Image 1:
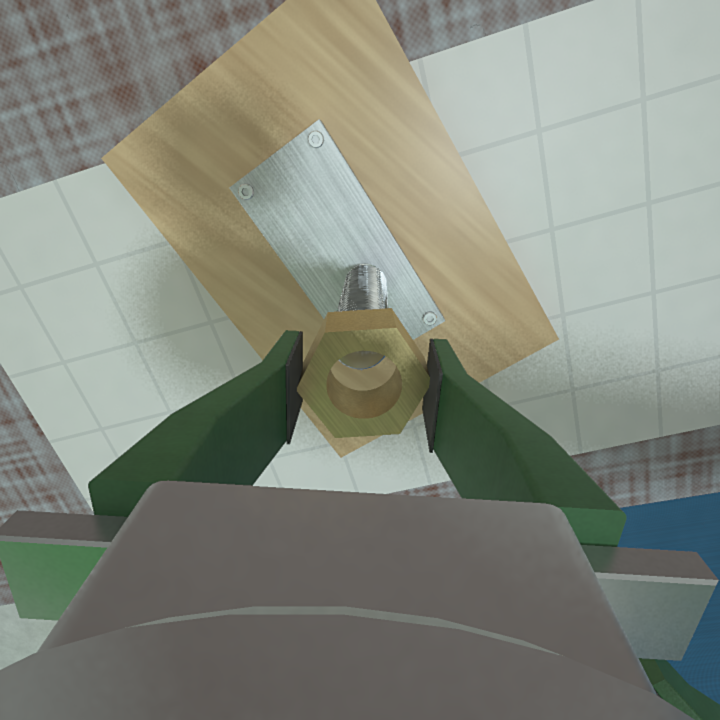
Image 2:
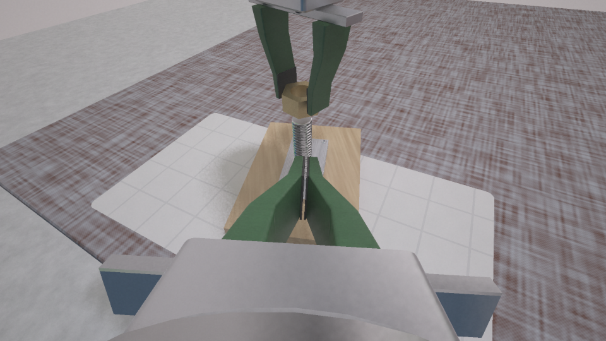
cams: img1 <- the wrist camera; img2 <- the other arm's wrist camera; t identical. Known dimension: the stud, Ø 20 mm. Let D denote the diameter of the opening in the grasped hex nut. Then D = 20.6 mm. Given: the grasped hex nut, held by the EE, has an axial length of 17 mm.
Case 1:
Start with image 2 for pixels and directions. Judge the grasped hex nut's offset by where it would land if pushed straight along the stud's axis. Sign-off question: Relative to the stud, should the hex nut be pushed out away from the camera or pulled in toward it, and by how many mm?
Out away from the camera, 1.4 mm
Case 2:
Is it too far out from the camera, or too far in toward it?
Too far in toward the camera, 1.4 mm.
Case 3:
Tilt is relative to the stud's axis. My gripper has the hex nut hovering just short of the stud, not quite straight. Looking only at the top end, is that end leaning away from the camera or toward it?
Toward the camera.
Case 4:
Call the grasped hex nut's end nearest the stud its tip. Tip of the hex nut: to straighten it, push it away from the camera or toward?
Toward
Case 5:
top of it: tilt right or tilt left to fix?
left
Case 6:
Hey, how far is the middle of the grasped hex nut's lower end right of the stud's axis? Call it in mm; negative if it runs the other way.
0.6
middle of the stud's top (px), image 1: (359, 343)
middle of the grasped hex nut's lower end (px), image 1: (363, 360)
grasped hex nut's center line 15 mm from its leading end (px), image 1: (364, 382)
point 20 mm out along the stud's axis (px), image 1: (357, 368)
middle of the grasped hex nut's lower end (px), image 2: (301, 107)
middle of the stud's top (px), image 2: (301, 118)
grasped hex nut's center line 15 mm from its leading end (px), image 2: (302, 93)
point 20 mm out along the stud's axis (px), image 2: (301, 99)
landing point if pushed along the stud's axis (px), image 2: (302, 119)
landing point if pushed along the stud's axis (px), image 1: (364, 345)
